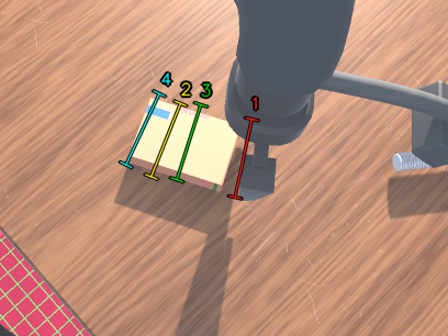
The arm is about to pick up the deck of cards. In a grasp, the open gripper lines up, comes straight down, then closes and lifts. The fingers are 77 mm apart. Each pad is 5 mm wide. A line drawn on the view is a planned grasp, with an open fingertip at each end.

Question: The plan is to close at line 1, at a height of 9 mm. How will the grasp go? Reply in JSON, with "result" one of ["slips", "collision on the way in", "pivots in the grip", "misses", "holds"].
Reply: {"result": "misses"}
